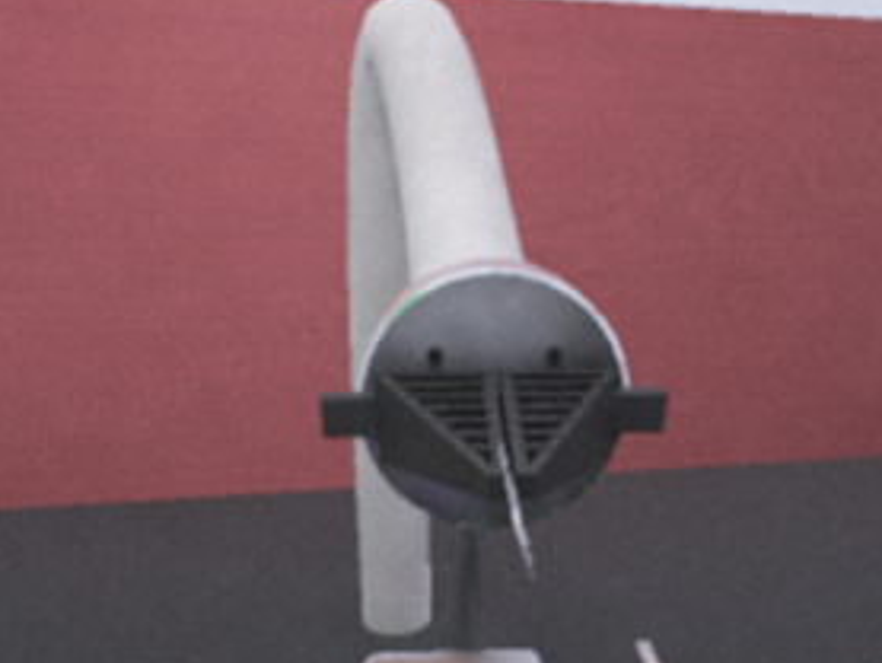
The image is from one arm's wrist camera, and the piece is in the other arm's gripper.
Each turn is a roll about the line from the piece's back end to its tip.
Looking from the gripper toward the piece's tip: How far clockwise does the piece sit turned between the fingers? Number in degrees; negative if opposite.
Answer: 17
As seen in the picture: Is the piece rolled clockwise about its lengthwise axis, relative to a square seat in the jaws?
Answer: No
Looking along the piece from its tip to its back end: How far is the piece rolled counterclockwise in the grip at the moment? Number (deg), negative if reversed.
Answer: 17
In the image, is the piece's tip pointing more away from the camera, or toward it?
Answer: Toward
